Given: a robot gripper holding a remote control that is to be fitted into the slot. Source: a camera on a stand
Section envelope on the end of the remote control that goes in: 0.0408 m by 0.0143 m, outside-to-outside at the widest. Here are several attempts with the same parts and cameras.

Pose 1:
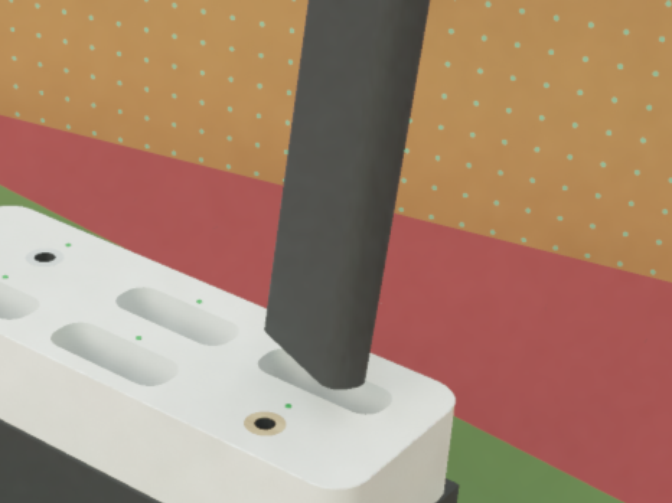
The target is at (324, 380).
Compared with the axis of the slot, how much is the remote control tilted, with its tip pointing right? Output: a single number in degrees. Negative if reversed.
-4

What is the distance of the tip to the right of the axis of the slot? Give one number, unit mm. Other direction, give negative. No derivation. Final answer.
-4
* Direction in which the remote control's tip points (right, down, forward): [-0.15, 0.89, 0.44]

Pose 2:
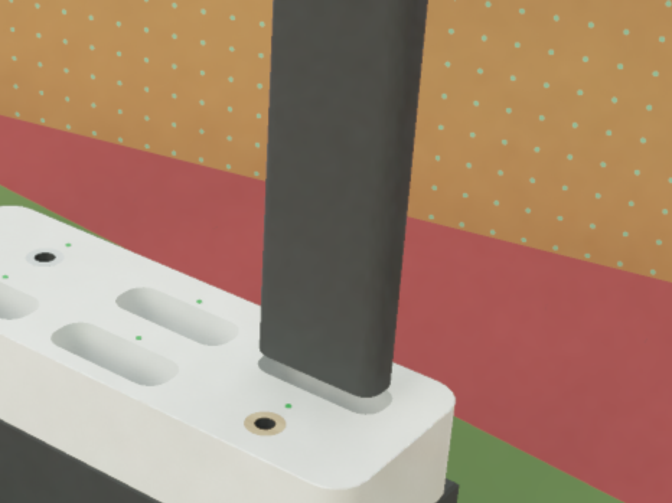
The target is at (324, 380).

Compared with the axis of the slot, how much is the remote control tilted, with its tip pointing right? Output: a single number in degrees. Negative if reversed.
0

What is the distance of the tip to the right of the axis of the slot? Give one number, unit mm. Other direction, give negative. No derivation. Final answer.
0
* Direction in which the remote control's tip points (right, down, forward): [-0.07, 0.85, 0.53]

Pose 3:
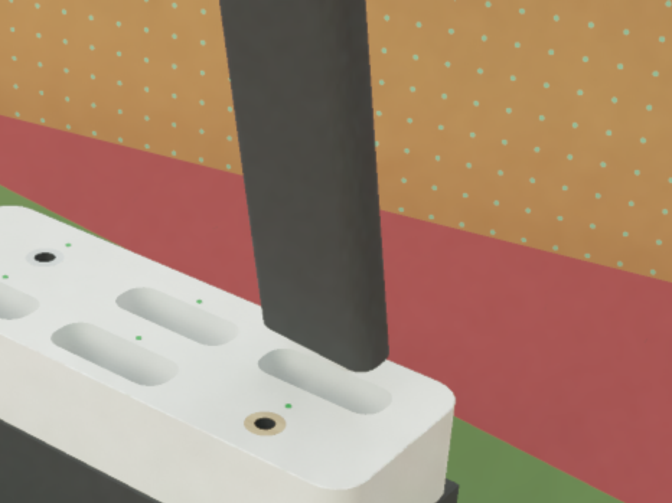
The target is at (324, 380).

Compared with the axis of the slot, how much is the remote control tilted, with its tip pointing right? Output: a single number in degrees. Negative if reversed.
7

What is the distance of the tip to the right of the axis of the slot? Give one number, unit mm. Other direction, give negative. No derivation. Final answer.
-1
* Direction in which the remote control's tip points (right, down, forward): [0.07, 0.76, 0.65]

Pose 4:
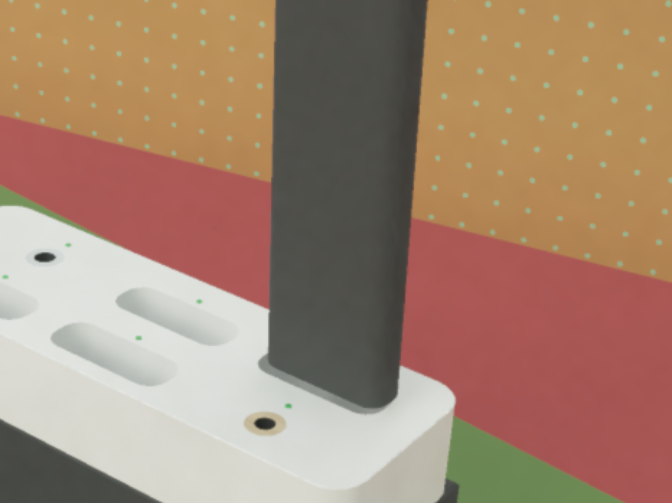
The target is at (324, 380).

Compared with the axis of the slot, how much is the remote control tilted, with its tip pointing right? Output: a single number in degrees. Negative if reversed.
1

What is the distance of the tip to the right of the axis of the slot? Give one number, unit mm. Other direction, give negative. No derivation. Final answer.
2
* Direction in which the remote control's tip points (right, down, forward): [-0.05, 0.85, 0.52]

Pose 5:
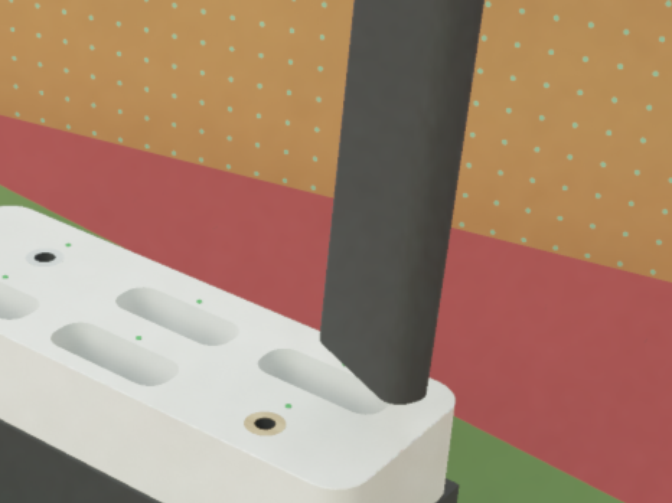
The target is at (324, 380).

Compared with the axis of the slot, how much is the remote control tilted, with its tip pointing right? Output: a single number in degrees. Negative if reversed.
-2

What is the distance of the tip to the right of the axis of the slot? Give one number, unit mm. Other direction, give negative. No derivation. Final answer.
13
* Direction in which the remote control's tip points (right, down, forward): [-0.10, 0.86, 0.49]

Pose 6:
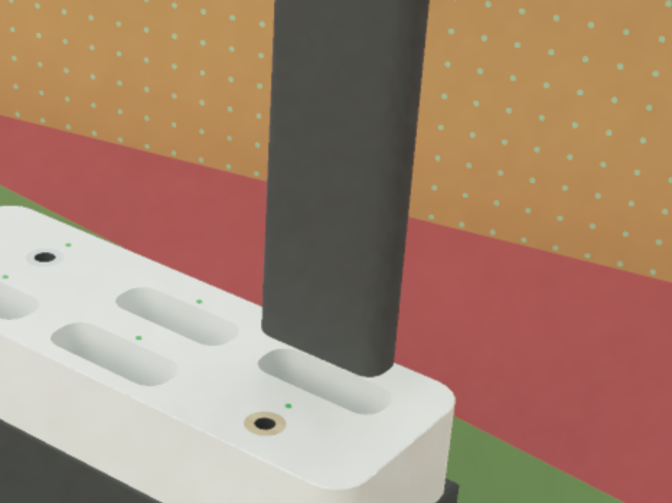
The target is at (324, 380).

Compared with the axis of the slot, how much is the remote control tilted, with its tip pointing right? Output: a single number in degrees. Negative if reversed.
0

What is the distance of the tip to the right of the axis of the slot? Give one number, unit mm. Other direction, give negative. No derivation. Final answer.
0
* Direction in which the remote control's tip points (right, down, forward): [-0.07, 0.85, 0.53]

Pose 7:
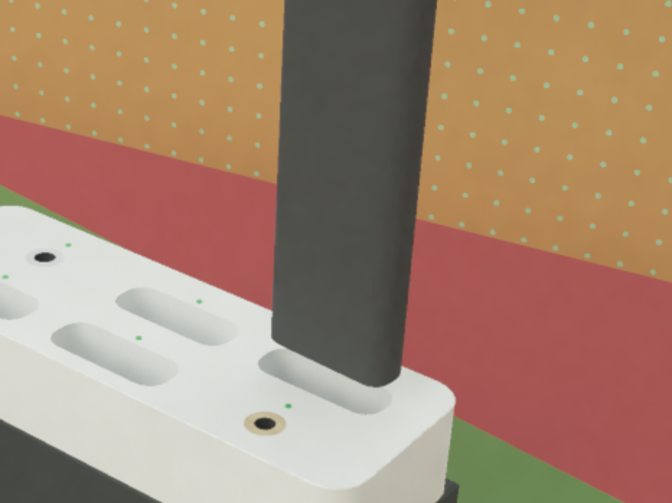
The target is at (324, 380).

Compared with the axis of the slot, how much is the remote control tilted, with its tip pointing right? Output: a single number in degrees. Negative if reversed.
0

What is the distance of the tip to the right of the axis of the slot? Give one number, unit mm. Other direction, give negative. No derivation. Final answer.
2
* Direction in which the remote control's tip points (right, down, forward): [-0.06, 0.84, 0.54]

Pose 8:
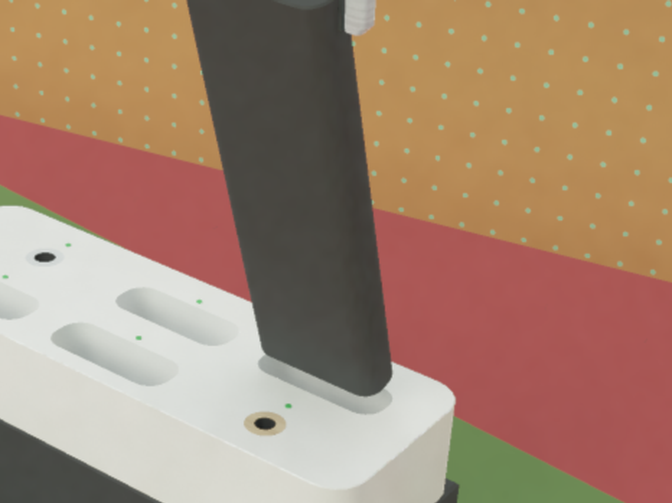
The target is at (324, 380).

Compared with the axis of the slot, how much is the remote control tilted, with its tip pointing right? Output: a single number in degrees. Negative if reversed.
9

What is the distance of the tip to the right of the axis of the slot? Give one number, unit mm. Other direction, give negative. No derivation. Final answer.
0
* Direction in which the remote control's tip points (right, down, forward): [0.10, 0.68, 0.73]
